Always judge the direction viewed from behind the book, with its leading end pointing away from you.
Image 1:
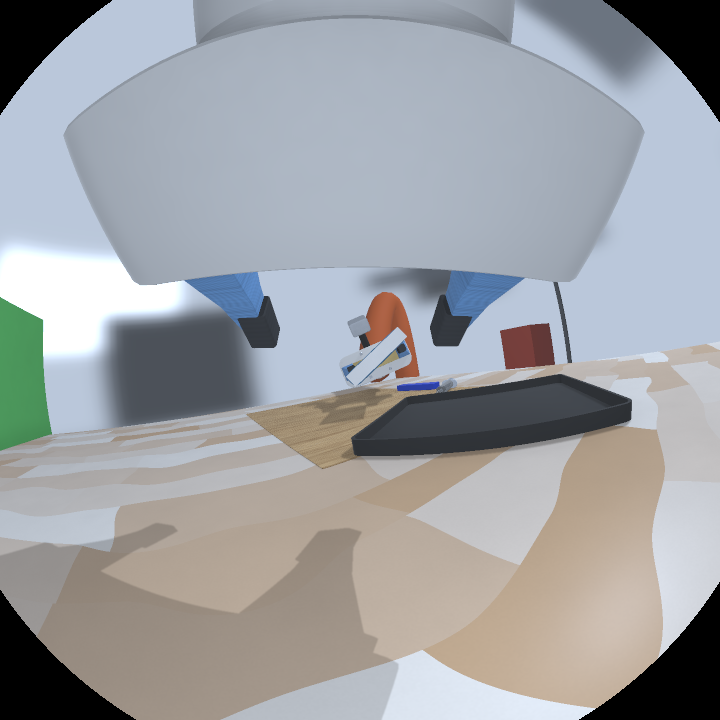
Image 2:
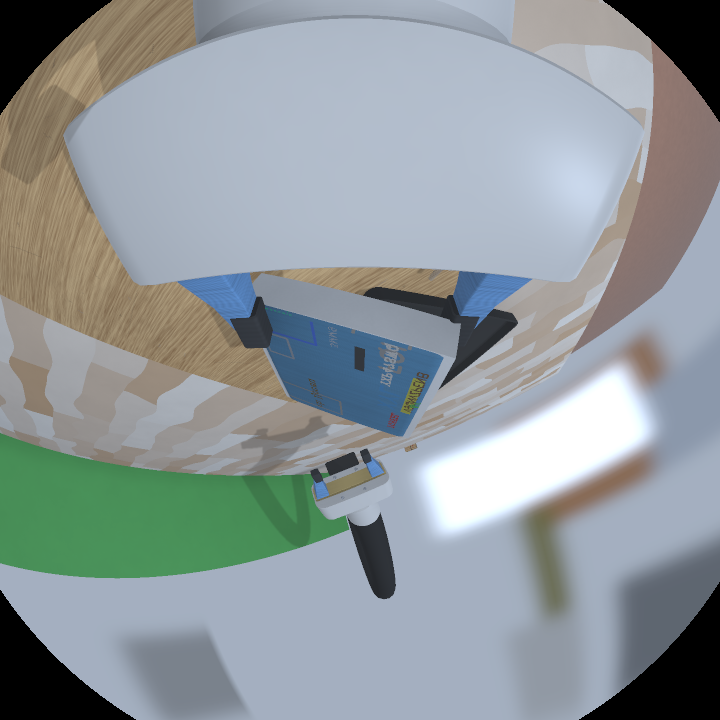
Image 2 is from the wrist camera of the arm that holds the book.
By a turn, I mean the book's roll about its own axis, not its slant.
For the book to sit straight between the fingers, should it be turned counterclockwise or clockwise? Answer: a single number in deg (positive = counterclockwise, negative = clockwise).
21
